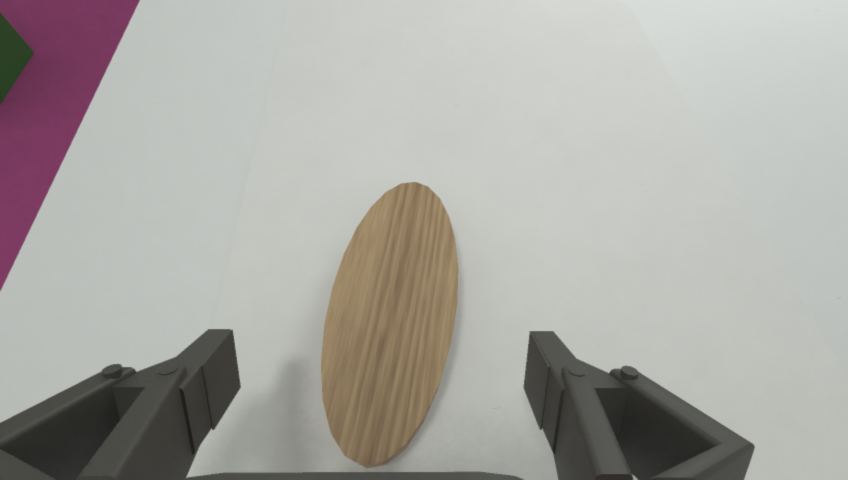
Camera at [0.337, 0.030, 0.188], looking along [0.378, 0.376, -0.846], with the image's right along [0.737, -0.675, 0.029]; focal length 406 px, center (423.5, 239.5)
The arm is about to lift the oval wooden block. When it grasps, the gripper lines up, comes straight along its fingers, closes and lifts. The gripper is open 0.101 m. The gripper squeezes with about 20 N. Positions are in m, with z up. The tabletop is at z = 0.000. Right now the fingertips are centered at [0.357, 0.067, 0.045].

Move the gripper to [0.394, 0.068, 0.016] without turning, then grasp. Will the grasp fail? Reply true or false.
true

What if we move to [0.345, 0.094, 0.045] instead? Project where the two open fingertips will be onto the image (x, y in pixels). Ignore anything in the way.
[170, 324] and [449, 326]

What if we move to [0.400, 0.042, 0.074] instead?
[374, 297] and [701, 300]

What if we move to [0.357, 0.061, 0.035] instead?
[255, 379] and [532, 379]

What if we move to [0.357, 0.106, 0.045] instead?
[185, 282] and [448, 285]
